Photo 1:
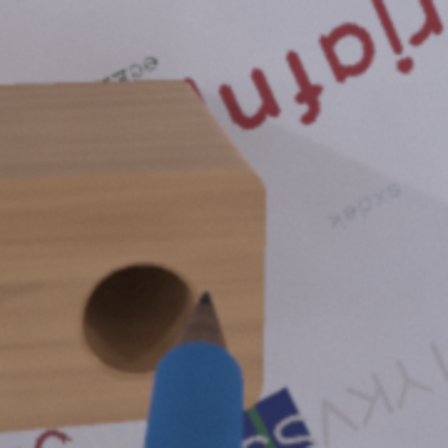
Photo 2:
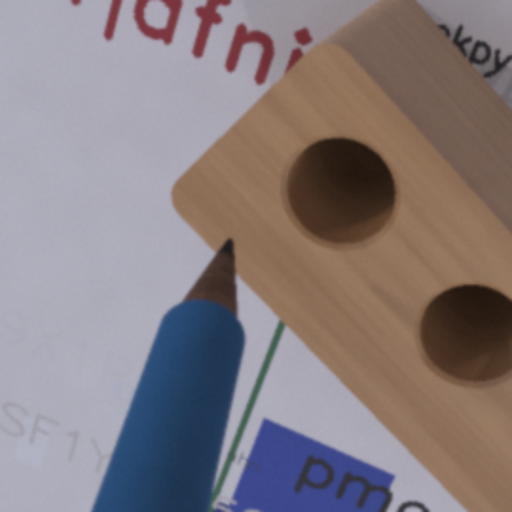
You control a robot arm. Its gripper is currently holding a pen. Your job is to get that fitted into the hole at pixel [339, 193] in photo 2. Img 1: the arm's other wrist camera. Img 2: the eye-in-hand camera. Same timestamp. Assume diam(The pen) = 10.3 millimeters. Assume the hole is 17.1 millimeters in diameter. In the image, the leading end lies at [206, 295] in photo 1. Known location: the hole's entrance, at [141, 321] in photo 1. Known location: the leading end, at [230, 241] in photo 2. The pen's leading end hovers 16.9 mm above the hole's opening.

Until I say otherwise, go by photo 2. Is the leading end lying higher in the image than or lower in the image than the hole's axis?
Lower

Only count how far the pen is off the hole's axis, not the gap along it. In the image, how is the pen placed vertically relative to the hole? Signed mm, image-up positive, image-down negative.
-2 mm

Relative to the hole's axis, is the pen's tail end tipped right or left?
Right

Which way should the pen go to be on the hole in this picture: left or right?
right

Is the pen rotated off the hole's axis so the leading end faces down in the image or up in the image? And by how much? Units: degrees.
Up, 6.8°

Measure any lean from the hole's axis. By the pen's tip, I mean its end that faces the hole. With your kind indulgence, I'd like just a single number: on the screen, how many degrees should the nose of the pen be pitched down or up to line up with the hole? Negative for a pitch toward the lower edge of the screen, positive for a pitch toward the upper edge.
-6.8°

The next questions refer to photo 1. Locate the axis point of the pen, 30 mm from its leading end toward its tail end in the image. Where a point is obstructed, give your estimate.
[196, 407]

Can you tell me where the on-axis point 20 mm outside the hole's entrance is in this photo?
[160, 380]

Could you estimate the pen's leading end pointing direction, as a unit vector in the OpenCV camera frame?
[0.00, -0.25, 0.97]

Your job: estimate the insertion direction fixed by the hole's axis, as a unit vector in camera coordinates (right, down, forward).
[-0.20, -0.21, 0.96]

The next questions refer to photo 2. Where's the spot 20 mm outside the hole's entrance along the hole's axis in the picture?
[307, 239]

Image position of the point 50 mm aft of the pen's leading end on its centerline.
[158, 484]

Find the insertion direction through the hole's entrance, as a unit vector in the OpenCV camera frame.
[0.20, -0.39, 0.90]

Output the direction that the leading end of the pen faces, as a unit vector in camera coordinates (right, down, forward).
[0.02, -0.50, 0.86]

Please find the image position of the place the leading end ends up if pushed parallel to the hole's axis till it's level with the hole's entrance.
[264, 203]

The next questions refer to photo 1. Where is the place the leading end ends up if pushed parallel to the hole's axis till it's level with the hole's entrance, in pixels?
[186, 252]

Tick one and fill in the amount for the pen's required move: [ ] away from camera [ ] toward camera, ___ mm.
Away from camera, 7 mm

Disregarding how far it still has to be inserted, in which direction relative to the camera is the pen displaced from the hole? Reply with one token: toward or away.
toward

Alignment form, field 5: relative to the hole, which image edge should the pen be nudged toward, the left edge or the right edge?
Left edge

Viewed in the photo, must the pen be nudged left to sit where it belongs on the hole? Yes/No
Yes
